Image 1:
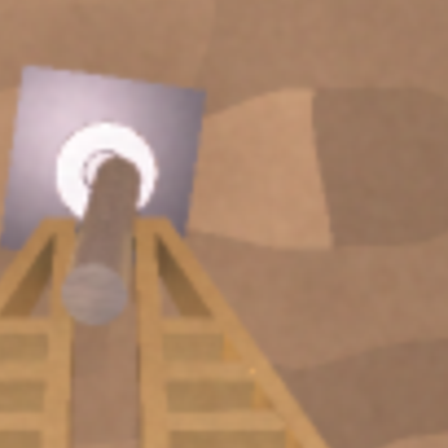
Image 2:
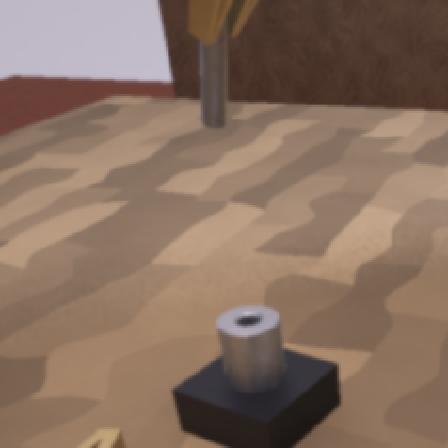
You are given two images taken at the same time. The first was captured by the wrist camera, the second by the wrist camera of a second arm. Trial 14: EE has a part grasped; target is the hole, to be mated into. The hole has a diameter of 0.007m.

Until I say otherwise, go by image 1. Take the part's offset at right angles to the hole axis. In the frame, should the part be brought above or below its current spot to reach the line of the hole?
Below
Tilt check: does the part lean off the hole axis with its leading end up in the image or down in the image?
Up
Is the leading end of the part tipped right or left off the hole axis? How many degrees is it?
5.6° right
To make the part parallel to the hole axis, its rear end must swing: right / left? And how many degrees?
5.6° right
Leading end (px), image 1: [118, 178]
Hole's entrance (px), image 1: [105, 173]
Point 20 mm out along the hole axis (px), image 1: [109, 178]
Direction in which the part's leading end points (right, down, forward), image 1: [0.08, -0.32, 0.94]
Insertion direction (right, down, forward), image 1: [-0.02, -0.09, 1.00]
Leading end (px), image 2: [213, 122]
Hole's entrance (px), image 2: [248, 319]
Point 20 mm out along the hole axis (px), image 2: [238, 251]
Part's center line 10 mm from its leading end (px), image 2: [213, 79]
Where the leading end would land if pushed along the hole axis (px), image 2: [243, 318]
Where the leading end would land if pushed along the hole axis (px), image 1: [105, 164]
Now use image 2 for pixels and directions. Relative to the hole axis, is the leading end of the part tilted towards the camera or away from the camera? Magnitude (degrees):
12.5° away
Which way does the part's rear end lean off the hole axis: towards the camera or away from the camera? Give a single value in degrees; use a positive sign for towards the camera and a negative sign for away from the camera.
12.5
